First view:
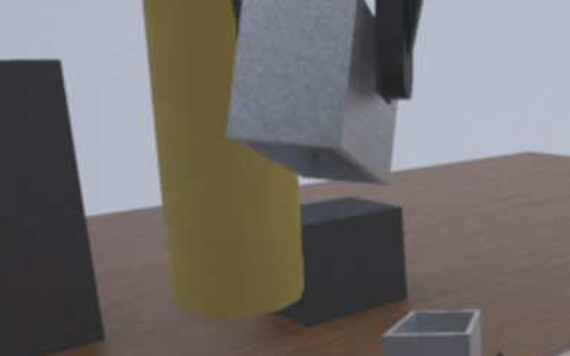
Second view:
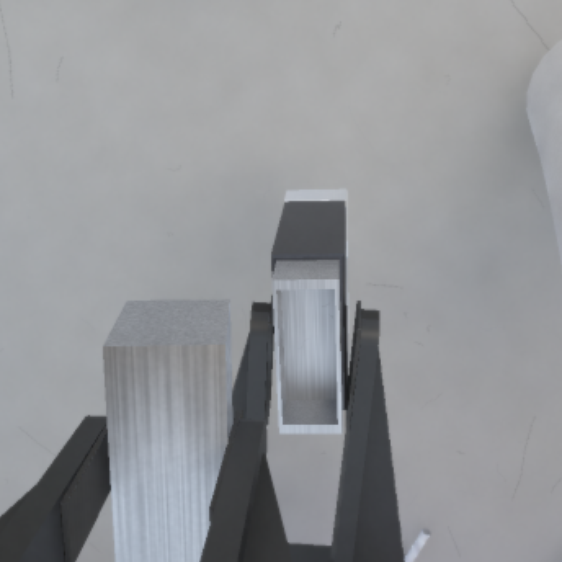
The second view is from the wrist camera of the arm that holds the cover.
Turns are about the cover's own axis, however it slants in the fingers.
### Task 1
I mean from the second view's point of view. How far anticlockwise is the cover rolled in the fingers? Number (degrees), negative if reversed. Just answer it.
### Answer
0
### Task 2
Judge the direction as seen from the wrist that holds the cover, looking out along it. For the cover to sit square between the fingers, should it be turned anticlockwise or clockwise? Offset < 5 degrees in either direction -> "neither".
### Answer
neither
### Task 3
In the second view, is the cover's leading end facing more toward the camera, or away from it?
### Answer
Away
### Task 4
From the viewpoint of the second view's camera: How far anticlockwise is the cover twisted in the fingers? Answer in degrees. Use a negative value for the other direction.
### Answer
0
